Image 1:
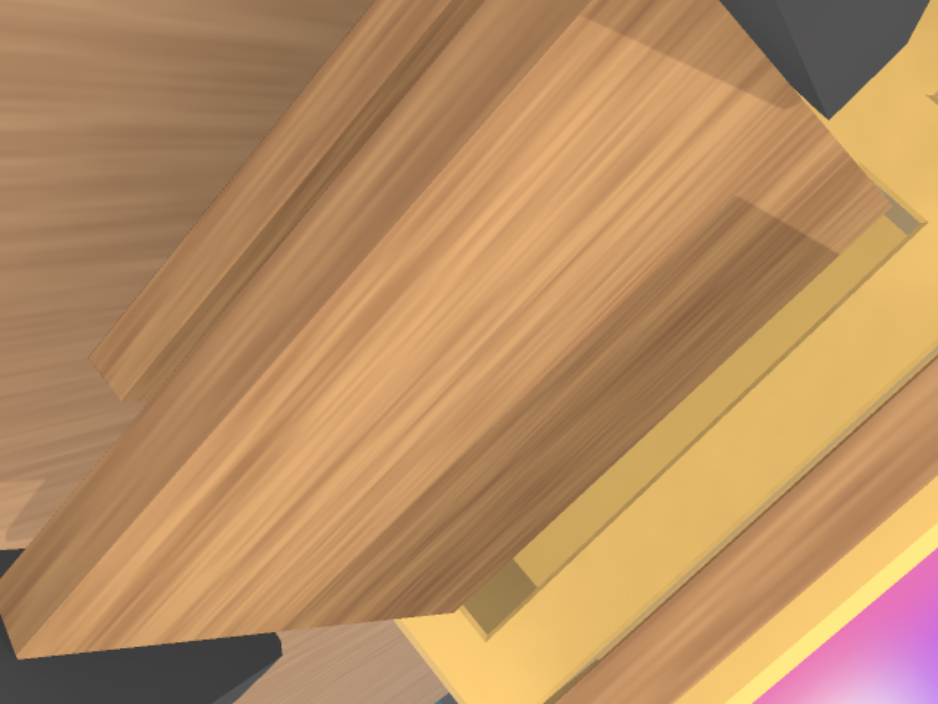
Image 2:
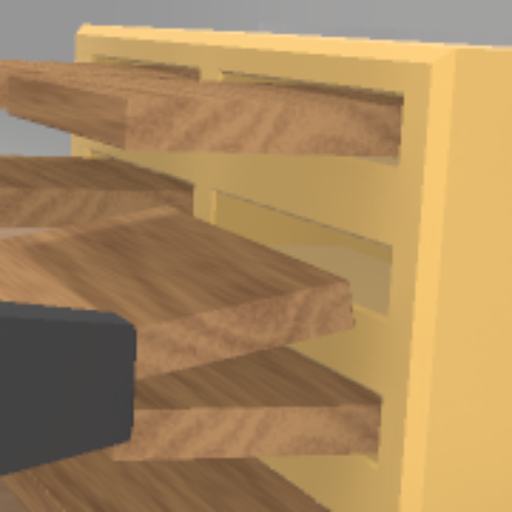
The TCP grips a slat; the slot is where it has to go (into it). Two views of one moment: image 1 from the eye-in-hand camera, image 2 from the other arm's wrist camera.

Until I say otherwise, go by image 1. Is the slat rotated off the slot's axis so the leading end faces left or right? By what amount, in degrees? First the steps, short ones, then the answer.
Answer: Leading end at (636, 406)
50 mm back along its center line: (319, 330)
If it were straight, that would be at (429, 422)
The difference has a component of 117.7 px left
At about 13.77 px/mm, that's 117.7 / 13.77 = 8.5 mm
Its back end leans asin(8.5 / 50) = 10° that way, so its leading end points right
Answer: right, 10°

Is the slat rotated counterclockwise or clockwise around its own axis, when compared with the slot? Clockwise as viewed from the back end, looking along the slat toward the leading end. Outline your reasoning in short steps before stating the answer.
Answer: Across its leading end, its midline runs from (441, 590) to (870, 186)
Matched to the slot, that would run from (446, 598) to (863, 179)
So it's rolled about 2° clockwise
Answer: clockwise

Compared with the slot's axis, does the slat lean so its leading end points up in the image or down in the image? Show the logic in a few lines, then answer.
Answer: Leading end at (636, 406)
50 mm back along its center line: (319, 330)
If it were straight, that would be at (429, 422)
The difference has a component of 92.7 px up in the image
At about 15.68 px/mm, that's 92.7 / 15.68 = 5.9 mm
Its back end leans asin(5.9 / 50) = 7° that way, so its leading end points down in the image
Answer: down

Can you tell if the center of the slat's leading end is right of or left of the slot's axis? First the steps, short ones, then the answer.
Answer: Leading end at (636, 406), slot at (660, 417)
Gap along the axis ≈ 5.5 mm
Pushed straight in, it lands at (649, 405)
Its miss has a component of 10.7 px left
Scale that way ≈ 9.0 px/mm
Offset = 10.7 / 9.0 = 1.2 mm
Answer: left

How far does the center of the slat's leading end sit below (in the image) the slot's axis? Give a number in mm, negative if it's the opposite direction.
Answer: -1.2

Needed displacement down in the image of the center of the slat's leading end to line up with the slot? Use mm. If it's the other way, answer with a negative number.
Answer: 1.2
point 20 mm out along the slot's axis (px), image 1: (608, 423)
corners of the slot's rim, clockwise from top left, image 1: (441, 581), (858, 168), (920, 222), (485, 636)
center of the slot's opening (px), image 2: (288, 247)
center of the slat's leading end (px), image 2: (250, 259)
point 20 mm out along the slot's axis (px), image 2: (149, 245)
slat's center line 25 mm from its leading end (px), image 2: (77, 297)
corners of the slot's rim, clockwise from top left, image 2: (213, 191), (391, 249), (386, 318), (210, 245)
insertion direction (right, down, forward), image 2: [0.96, 0.00, 0.29]
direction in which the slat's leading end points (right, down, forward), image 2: [0.93, -0.21, 0.29]
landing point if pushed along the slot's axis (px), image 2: (288, 259)

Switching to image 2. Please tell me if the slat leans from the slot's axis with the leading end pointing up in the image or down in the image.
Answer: up

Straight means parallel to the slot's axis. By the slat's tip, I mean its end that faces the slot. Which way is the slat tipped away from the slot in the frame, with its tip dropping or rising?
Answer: rising
